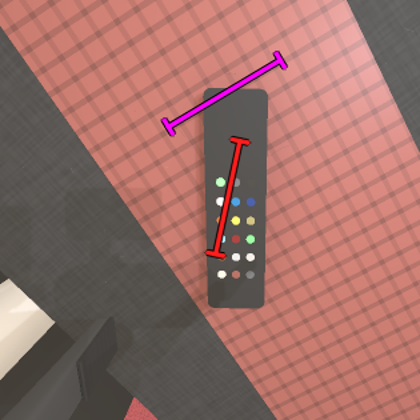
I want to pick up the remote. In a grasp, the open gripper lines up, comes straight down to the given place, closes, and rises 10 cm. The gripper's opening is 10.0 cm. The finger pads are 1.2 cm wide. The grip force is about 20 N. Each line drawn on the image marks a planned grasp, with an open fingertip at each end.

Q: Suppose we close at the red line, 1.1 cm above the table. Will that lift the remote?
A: No
